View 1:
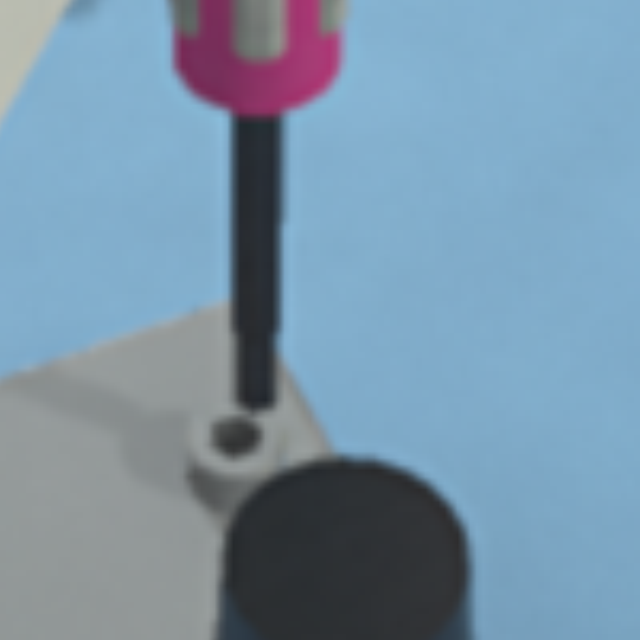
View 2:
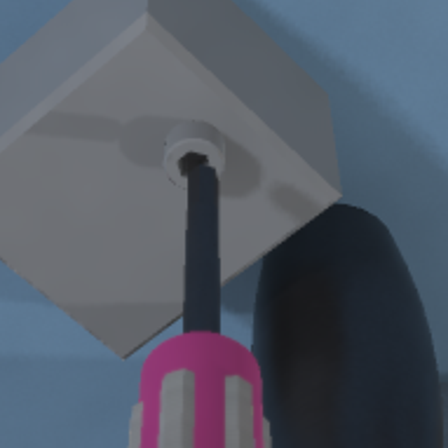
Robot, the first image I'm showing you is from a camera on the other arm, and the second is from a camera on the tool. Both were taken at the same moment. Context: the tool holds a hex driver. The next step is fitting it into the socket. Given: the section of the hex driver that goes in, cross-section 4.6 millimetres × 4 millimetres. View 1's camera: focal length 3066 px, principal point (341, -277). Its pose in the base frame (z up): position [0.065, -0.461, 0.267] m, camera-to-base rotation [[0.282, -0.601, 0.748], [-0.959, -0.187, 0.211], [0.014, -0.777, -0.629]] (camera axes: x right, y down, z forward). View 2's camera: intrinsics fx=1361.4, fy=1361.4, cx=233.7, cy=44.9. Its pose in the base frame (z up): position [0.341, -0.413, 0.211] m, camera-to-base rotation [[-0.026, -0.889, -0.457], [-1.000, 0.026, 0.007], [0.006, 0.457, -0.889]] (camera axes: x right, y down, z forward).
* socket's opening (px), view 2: (193, 165)
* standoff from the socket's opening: 4.8 mm
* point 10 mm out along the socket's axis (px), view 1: (234, 366)
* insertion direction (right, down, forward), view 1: [-0.01, 0.78, 0.63]
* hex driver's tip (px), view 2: (203, 176)

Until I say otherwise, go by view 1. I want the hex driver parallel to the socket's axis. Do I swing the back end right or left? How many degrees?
0°
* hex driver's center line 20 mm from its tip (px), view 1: (256, 249)
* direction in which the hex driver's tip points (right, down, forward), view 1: [-0.02, 0.78, 0.63]
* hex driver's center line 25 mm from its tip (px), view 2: (202, 280)
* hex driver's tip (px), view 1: (255, 397)

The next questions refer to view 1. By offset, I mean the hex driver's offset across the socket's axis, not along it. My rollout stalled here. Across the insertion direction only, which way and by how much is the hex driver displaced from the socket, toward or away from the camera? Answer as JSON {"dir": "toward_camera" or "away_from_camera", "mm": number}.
{"dir": "away_from_camera", "mm": 0.7}

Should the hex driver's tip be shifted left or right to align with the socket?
left
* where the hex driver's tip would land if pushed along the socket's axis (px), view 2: (203, 158)
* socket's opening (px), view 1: (235, 436)
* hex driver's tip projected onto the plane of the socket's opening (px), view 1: (255, 430)
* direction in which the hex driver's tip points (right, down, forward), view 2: [-0.01, -0.45, 0.89]
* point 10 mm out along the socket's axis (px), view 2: (192, 203)

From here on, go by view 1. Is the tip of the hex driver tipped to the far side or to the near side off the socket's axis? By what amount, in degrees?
0°

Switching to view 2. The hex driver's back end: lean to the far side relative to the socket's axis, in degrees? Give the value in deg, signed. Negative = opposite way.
0

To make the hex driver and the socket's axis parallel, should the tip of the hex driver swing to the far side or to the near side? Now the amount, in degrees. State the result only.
0°
